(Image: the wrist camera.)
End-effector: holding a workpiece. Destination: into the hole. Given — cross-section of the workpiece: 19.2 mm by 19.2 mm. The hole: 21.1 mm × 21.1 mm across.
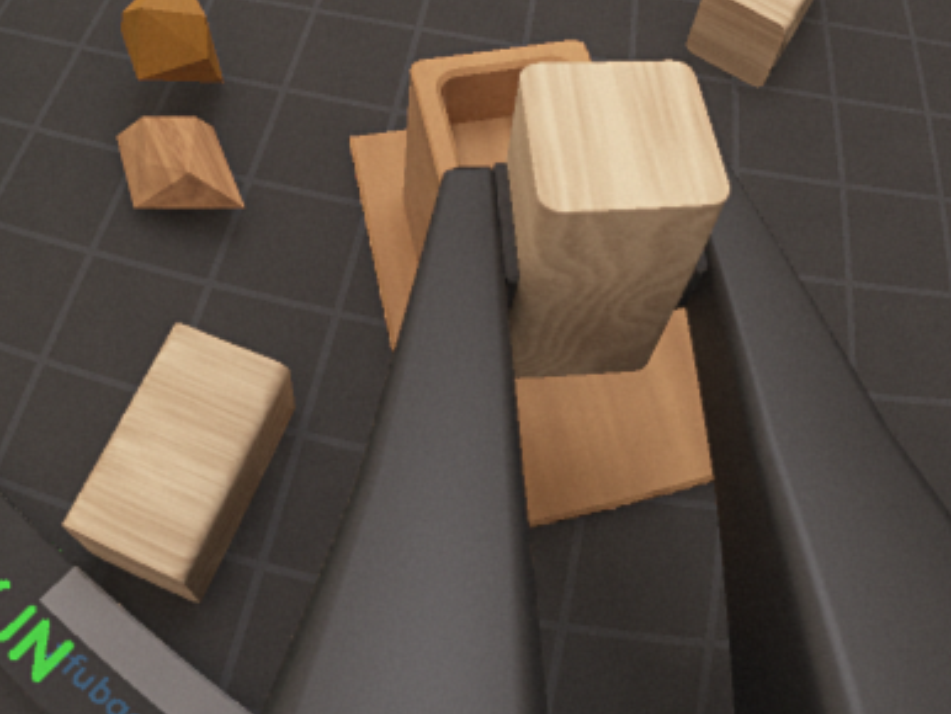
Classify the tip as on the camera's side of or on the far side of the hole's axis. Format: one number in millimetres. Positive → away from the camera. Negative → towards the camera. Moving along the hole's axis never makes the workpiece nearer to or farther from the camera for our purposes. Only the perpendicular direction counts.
-30.1
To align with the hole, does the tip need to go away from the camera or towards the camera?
Away
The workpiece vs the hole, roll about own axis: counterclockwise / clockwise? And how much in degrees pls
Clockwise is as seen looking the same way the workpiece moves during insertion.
Clockwise, 9°
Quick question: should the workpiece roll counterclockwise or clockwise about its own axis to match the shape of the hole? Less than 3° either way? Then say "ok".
Counterclockwise
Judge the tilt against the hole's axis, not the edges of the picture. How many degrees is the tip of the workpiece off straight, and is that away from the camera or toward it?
2°, toward the camera
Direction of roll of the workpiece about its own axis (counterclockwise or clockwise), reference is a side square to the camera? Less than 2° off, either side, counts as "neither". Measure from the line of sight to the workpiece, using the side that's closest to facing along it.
Counterclockwise
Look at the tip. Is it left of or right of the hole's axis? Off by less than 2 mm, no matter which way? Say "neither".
Right
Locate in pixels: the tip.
(567, 309)
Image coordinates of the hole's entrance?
(521, 119)
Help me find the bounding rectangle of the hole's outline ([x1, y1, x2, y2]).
[437, 57, 610, 188]
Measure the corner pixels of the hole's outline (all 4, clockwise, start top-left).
(437, 75), (567, 57), (610, 164), (469, 188)
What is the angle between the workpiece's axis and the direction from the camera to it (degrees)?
31°
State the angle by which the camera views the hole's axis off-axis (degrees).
39°
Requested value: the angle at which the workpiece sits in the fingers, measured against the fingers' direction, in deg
93°
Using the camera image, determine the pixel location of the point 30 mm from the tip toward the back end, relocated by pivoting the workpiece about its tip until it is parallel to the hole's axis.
(615, 177)
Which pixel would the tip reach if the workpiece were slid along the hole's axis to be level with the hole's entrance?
(564, 315)
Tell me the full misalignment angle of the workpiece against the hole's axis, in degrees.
3°
